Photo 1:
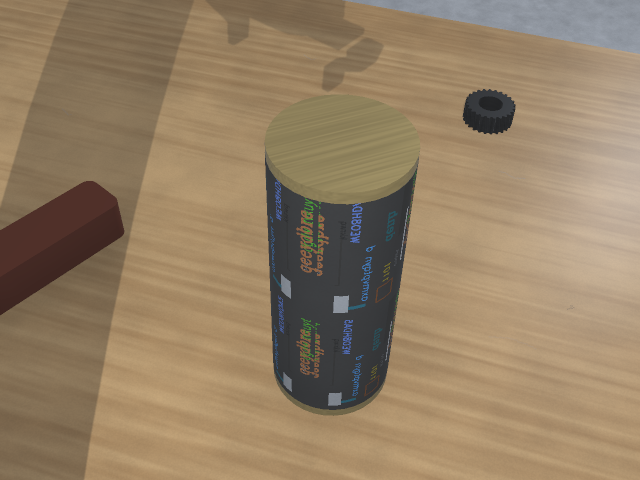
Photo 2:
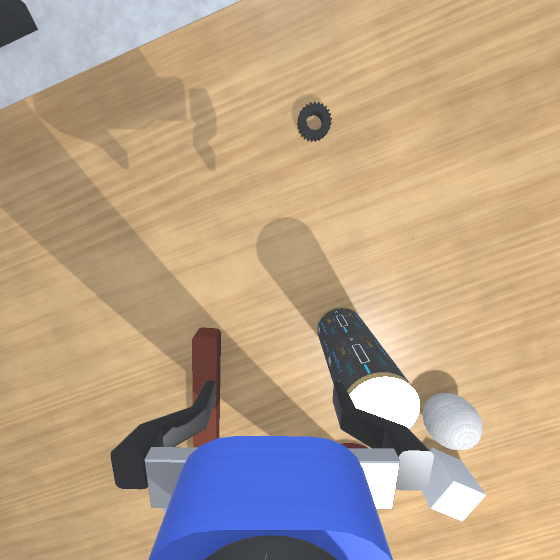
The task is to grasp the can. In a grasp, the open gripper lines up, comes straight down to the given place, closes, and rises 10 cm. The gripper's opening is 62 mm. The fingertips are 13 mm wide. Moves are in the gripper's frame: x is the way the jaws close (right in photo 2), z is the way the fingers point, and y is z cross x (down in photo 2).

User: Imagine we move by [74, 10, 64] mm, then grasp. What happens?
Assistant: It slips out as the fingers close.
